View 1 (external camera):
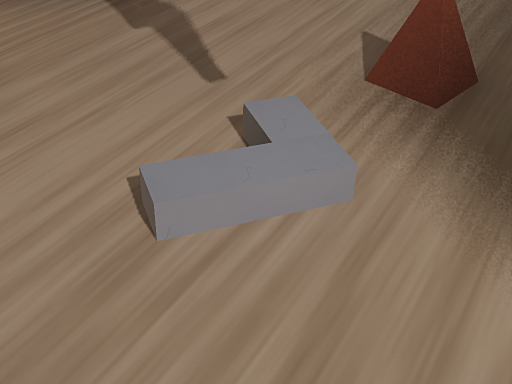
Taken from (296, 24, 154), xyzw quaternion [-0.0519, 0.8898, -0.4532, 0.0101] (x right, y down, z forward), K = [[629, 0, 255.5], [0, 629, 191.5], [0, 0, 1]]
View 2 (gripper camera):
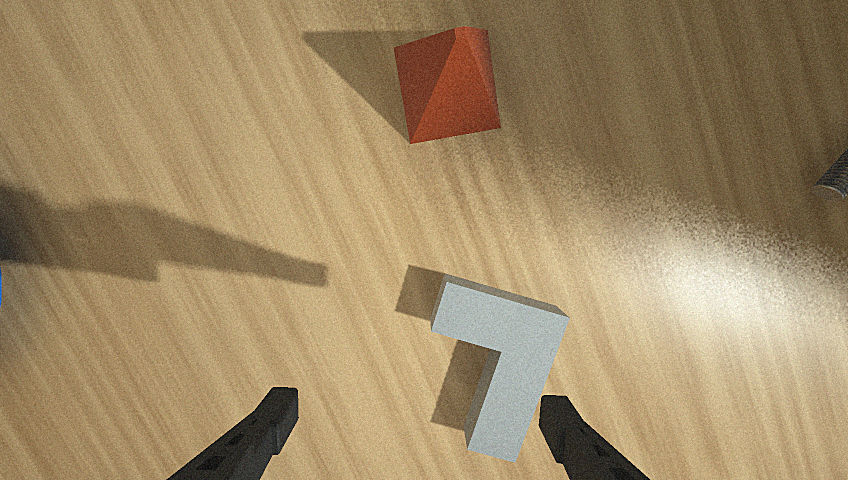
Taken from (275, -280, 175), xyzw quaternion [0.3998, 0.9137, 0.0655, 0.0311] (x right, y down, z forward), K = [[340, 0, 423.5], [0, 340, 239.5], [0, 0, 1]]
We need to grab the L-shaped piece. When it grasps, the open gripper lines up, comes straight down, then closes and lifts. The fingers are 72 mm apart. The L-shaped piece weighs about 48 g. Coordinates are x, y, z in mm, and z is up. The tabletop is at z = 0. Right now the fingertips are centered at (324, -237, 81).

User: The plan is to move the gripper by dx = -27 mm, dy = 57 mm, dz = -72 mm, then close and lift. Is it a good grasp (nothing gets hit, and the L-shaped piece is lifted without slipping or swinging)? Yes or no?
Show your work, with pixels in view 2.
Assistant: Open fingertips: (468, 351) and (608, 355)
Their height above the table: 10 mm
Way in: clear.
The fingers overlap it by 8 mm from their tips.
Width at the pads: 28 mm
Once gripped, the pads press on it about 15° from head-on.
Weight: about 48 g
Center of mass: (500, 356), 10 mm horizontally from the middle of where it's gripped
The pads can hold that.
Answer: Yes

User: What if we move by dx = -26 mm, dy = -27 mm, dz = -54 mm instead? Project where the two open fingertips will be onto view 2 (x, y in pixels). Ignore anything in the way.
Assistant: (333, 250) and (497, 255)

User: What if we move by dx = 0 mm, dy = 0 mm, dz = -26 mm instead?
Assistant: (324, 360) and (516, 366)
